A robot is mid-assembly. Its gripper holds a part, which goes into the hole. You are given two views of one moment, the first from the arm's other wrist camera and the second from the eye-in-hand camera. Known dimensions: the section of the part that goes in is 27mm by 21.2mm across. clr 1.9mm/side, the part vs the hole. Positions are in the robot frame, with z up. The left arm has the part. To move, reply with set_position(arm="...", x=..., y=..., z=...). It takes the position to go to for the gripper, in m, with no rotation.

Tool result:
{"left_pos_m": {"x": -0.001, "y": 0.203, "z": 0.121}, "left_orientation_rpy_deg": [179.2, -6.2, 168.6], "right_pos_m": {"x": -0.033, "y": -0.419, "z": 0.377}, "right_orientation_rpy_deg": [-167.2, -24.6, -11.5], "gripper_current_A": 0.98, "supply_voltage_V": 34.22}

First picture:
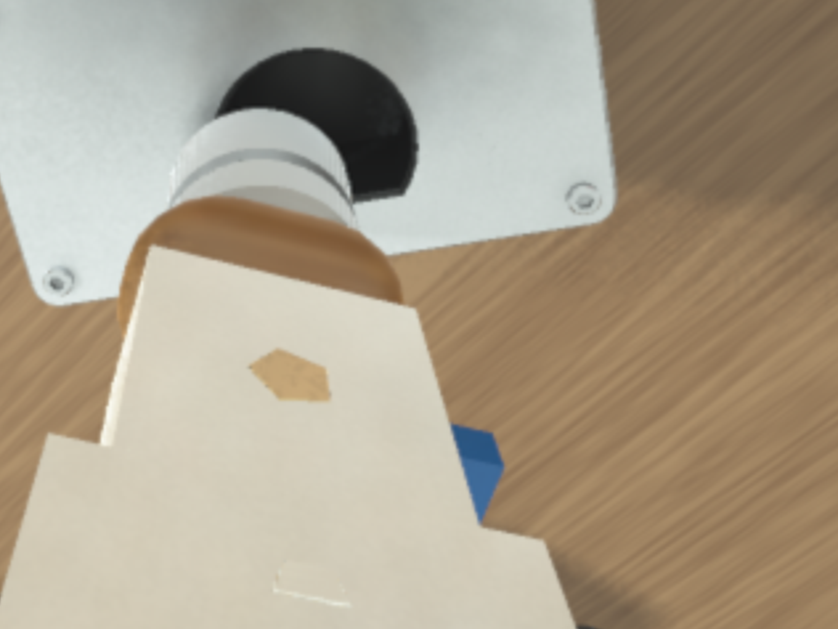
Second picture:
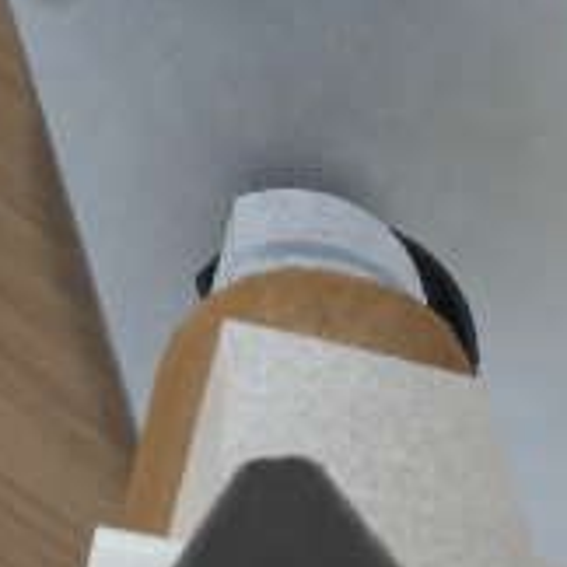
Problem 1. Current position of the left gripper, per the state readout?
{"x": -0.001, "y": 0.203, "z": 0.121}

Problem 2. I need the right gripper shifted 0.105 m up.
set_position(arm="right", x=-0.033, y=-0.419, z=0.482)

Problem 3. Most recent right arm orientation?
[-167.2, -24.6, -11.5]
